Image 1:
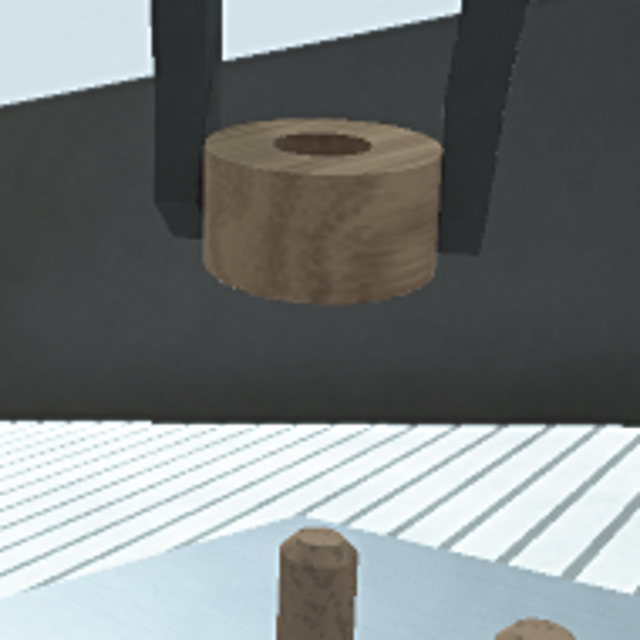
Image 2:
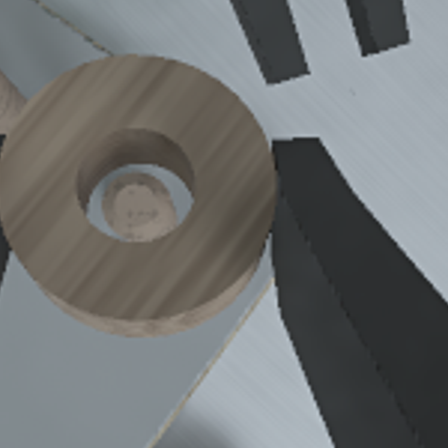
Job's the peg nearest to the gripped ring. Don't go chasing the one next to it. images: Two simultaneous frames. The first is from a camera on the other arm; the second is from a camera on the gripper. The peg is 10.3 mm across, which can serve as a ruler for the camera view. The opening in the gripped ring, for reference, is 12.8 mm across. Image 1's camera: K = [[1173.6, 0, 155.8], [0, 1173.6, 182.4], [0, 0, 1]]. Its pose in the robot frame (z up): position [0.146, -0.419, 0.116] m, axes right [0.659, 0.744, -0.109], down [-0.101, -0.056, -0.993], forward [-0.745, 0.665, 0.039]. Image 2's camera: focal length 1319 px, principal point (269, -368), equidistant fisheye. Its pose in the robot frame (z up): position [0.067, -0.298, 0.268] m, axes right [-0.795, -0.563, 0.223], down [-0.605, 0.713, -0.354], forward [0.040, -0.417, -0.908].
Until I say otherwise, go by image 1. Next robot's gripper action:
Swing the gripped ring's back end 9 degrees away from the camera, pivoting on its leading end. Move the gripped ring 2.0 mm right and 3.4 mm toward the camera. Then push it straight on.
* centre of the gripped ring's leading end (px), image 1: (318, 263)
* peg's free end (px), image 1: (319, 536)
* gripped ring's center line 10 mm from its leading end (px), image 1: (320, 190)
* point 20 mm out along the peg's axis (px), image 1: (327, 389)
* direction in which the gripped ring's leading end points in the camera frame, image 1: [0.01, 0.96, 0.27]
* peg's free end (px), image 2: (136, 205)
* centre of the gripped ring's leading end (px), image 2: (141, 214)
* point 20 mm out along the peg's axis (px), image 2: (129, 196)
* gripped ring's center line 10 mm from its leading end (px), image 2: (138, 196)
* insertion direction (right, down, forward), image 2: [-0.05, 0.47, 0.88]
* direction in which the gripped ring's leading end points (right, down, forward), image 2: [-0.05, 0.60, 0.79]
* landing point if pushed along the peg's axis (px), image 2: (151, 227)
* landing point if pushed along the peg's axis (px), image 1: (305, 524)

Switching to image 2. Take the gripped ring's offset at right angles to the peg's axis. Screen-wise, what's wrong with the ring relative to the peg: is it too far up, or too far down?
It's too far down on the screen.
